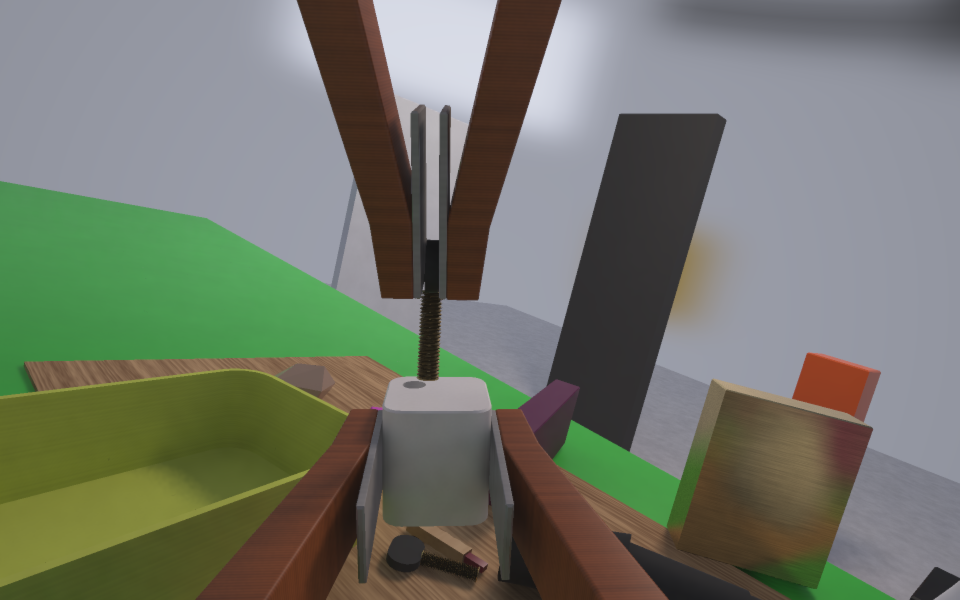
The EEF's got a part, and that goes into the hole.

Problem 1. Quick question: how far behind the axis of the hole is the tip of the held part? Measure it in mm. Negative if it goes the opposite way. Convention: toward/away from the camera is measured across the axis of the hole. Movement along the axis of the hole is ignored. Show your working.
Tip at (427, 378), hole at (414, 384)
Gap along the axis ≈ 8.4 mm
Pushed straight in, it lands at (427, 409)
Its miss has a component of 24.7 px toward the viewer
Scale that way ≈ 1.24 px/mm
Offset = 24.7 / 1.24 = 19.9 mm
Answer: -19.9

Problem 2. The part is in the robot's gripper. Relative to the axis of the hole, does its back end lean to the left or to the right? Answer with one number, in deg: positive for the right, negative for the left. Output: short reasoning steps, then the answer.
Tip at (427, 378)
30 mm back along its center line: (433, 264)
If it were straight, that would be at (429, 264)
The difference has a component of 4.2 px to the right
At about 3.93 px/mm, that's 4.2 / 3.93 = 1.1 mm
Its back end leans asin(1.1 / 30) = 2° that way, so its tip points to the left
Answer: 2

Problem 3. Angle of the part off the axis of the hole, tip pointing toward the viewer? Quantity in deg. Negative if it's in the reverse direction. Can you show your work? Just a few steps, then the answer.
If it were straight, the part would be seen about 72° from end-on
It's seen about 77° from end-on
Its back end leans 77 - 72 = 5° away from the viewer, so its tip points toward the viewer
Answer: 5
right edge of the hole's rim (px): (425, 384)
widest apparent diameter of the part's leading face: 22 px
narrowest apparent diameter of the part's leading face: 5 px
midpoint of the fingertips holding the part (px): (432, 284)
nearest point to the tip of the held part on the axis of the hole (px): (414, 357)
